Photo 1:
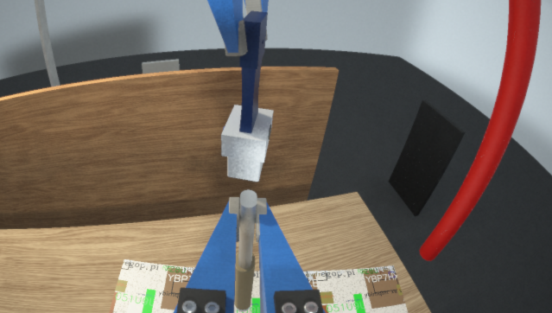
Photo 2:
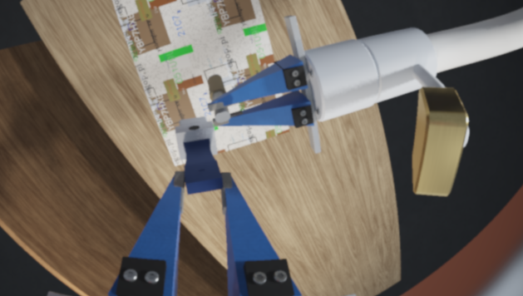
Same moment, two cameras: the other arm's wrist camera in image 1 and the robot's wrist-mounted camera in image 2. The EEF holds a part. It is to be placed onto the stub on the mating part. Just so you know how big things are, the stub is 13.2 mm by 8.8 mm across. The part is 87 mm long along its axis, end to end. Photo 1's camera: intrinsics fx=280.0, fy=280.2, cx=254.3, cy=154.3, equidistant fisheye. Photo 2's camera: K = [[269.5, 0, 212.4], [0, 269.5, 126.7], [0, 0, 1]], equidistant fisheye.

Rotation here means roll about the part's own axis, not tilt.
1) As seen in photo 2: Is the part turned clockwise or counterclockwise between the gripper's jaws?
counterclockwise

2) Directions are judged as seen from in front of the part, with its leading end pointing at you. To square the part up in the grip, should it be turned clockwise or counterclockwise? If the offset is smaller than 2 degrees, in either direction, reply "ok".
counterclockwise
